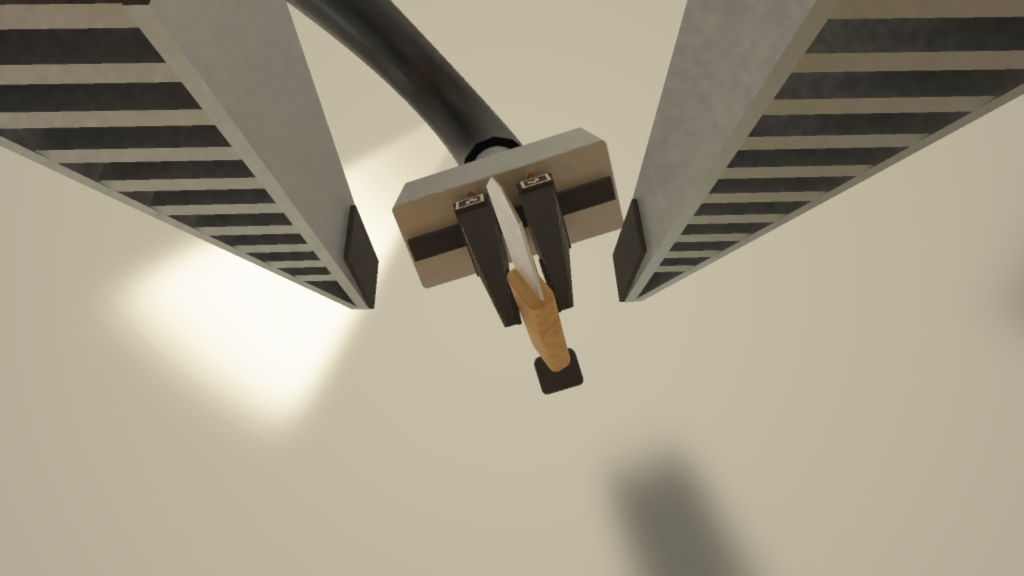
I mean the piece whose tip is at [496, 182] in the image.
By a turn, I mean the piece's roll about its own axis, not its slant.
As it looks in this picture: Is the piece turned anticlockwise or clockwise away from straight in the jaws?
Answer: anticlockwise

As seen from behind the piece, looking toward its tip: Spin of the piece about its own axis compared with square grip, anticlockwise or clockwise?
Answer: clockwise

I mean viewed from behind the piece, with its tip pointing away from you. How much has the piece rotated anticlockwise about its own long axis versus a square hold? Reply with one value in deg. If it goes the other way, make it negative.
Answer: -18

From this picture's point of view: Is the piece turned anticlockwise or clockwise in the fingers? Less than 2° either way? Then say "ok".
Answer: anticlockwise
